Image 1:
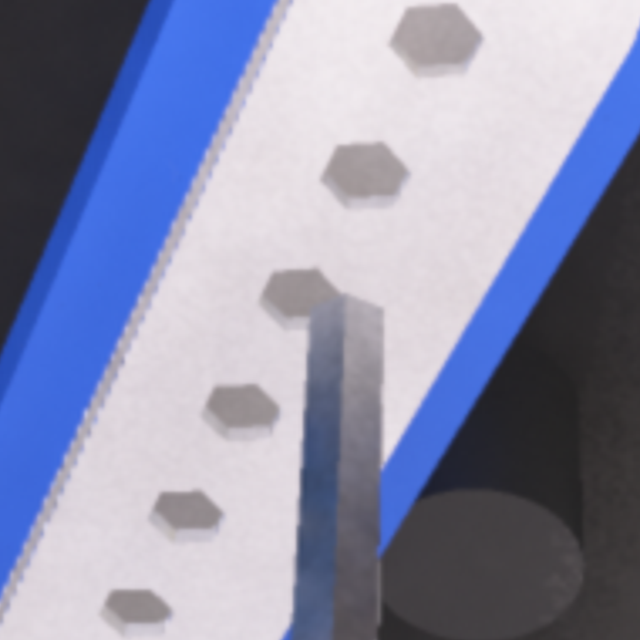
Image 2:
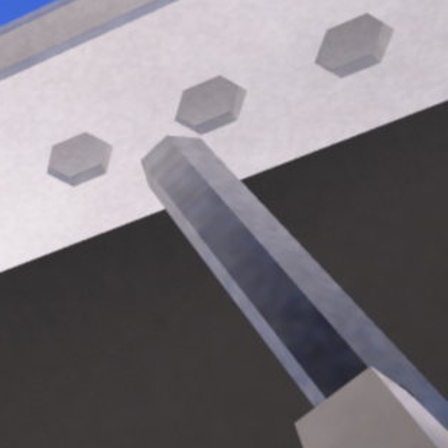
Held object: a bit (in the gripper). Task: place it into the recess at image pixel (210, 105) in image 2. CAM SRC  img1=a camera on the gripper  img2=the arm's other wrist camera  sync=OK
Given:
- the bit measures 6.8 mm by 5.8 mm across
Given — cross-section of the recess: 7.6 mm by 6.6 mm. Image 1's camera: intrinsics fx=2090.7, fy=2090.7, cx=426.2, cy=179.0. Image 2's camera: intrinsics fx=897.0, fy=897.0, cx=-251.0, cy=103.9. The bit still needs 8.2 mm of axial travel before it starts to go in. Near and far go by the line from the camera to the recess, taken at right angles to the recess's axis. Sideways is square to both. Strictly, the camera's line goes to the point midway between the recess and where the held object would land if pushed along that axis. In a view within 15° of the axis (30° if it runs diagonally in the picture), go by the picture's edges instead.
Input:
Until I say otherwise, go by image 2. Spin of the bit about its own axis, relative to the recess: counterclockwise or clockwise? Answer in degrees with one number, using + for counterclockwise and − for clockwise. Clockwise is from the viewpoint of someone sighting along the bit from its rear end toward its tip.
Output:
24
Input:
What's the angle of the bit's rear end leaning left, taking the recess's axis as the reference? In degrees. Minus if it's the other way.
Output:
-6
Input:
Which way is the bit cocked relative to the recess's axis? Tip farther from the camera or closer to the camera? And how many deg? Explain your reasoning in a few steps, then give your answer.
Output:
If it were straight, the bit would be seen about 43° from end-on
It's seen about 39° from end-on
Its rear end leans 43 - 39 = 4° closer to the camera, so its tip points farther from the camera
Final answer: 4 degrees farther
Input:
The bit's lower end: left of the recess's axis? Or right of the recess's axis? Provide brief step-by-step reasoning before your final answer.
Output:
Tip at (172, 160), recess at (210, 105)
Gap along the axis ≈ 8.2 mm
Pushed straight in, it lands at (144, 114)
Its miss has a component of 59.9 px left
Scale that way ≈ 10.23 px/mm
Offset = 59.9 / 10.23 = 5.9 mm
Final answer: left
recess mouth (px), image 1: (300, 300)
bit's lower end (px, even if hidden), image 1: (347, 319)
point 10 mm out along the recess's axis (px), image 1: (289, 377)
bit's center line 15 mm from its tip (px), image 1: (341, 463)
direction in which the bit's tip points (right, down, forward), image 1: [0.00, -0.67, 0.74]
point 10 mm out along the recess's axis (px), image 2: (252, 163)
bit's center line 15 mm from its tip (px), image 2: (248, 251)
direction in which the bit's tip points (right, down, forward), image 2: [0.00, -0.45, 0.89]
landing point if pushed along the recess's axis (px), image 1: (354, 256)
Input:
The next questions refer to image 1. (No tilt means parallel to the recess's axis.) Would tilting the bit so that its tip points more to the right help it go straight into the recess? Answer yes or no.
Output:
yes
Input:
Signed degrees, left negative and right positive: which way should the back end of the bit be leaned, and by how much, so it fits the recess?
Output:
-3°
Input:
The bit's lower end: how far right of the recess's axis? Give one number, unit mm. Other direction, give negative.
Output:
4.0
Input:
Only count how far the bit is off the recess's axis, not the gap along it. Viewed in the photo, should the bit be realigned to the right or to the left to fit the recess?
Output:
Left
